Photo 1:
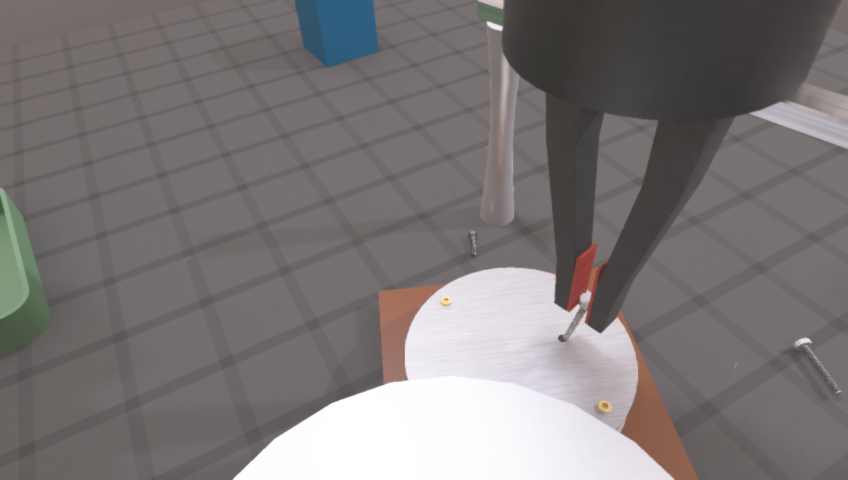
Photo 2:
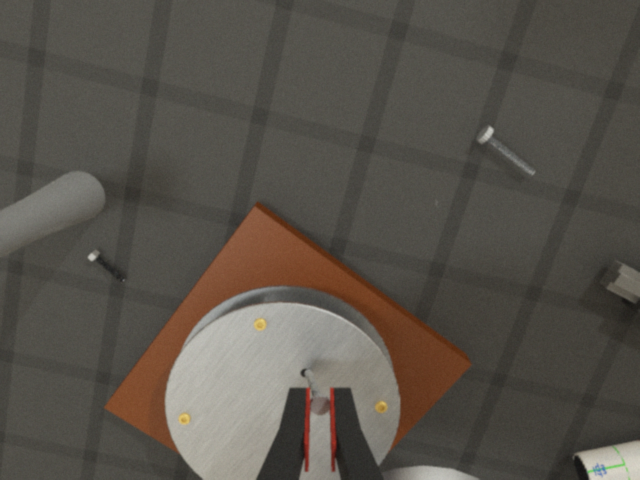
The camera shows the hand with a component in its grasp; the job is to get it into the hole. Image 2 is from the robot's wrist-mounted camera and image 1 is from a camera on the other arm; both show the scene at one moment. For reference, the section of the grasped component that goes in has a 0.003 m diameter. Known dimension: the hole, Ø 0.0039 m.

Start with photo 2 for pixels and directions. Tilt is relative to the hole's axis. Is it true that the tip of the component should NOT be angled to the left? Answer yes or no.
yes

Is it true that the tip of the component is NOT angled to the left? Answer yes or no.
no

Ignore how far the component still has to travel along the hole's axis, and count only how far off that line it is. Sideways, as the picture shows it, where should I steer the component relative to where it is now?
Further left

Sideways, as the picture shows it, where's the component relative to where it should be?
Too far right

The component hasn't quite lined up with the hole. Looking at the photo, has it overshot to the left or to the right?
It has overshot to the right.

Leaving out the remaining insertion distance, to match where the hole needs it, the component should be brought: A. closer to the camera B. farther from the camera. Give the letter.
B

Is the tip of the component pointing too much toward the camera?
No

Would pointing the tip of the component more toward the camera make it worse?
No

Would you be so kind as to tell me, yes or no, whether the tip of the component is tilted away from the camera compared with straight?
Yes
